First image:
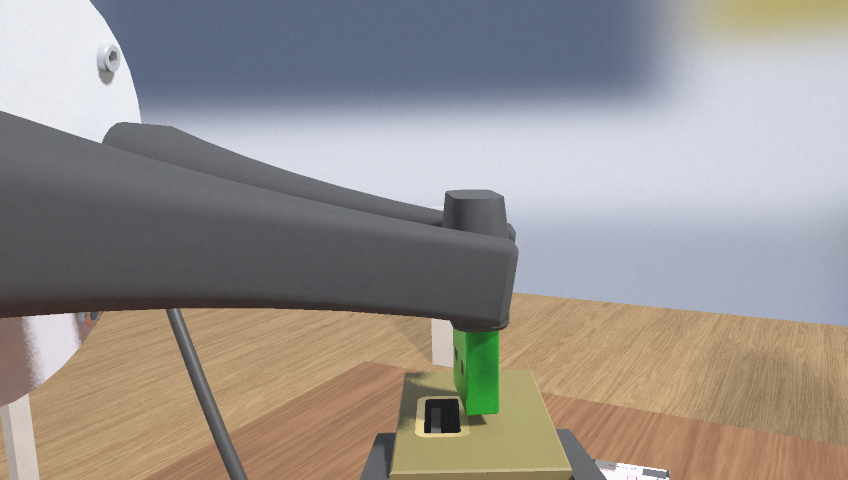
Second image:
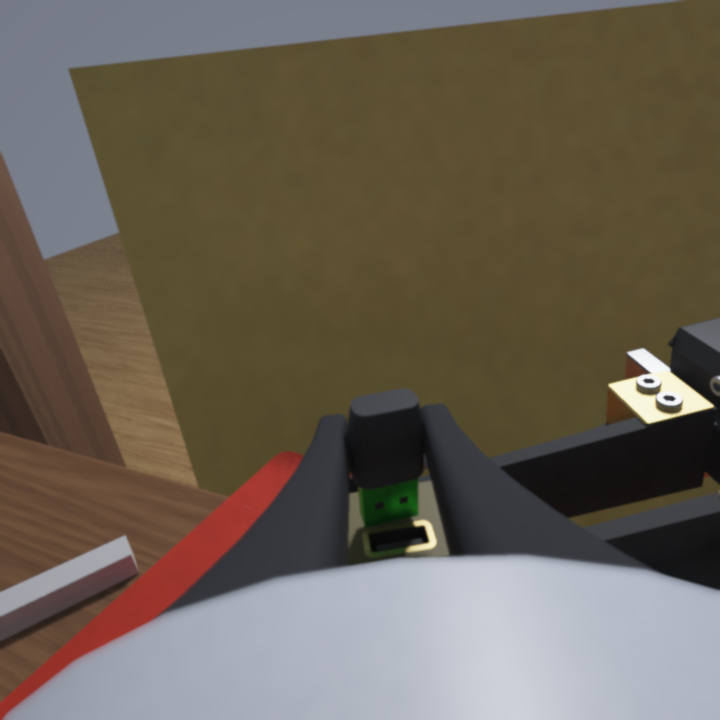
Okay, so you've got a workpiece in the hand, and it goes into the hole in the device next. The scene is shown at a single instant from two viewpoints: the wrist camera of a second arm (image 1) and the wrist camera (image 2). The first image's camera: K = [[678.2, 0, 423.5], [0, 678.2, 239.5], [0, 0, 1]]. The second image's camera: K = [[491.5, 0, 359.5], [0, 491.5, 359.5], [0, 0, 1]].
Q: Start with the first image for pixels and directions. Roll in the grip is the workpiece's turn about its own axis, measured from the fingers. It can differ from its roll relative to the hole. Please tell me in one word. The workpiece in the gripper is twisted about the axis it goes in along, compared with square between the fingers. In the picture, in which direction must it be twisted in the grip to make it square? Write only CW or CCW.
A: CW
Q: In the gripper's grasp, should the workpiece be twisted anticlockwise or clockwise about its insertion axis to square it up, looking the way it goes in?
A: Clockwise
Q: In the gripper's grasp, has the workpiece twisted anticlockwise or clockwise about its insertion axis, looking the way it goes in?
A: Anticlockwise
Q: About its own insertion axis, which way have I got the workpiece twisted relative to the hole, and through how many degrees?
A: Counterclockwise, through 7 degrees.
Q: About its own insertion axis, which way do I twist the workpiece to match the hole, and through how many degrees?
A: Clockwise, through 7 degrees.
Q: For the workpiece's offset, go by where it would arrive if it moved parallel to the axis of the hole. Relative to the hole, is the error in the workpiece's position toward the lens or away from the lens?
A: Away from the lens
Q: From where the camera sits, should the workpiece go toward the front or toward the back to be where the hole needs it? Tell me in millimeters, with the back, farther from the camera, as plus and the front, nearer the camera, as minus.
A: -1.1 mm
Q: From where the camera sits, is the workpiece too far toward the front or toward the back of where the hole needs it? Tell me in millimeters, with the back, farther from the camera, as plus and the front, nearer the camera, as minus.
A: +1.1 mm
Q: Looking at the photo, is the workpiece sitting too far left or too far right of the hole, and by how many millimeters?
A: Too far right, 4.8 mm
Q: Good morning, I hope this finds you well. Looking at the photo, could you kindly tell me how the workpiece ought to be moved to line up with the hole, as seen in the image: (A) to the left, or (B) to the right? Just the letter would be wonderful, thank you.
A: A
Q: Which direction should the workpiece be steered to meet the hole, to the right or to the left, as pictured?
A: It should be steered to the left.
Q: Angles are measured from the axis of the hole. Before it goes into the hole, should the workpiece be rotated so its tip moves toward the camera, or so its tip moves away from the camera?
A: It should be rotated so its tip moves toward the camera.
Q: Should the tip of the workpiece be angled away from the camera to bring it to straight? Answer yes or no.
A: no
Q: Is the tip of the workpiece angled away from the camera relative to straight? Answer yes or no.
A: yes
